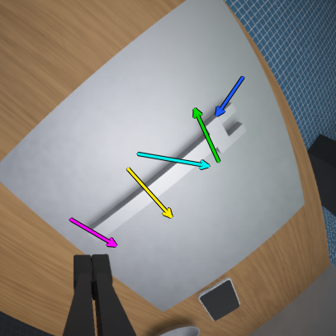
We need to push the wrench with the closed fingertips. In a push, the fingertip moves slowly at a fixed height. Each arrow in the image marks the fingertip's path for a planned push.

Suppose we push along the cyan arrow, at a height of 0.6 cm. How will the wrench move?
It slides, and turns clockwise by about 15° (seen from above).
